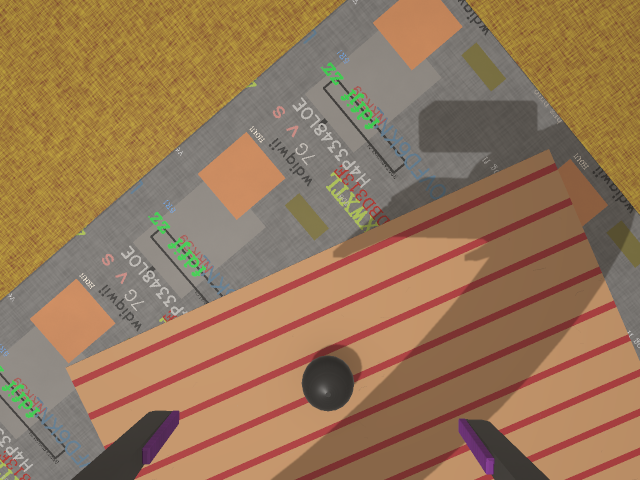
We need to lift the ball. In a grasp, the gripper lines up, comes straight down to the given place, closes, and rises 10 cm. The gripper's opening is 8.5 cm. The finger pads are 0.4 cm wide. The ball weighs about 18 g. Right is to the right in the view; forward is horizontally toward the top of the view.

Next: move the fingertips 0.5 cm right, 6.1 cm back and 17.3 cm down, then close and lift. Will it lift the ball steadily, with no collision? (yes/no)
yes

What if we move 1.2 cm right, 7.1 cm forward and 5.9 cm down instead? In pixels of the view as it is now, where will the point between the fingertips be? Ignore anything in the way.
(345, 198)

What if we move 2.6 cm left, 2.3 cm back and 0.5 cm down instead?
(238, 479)
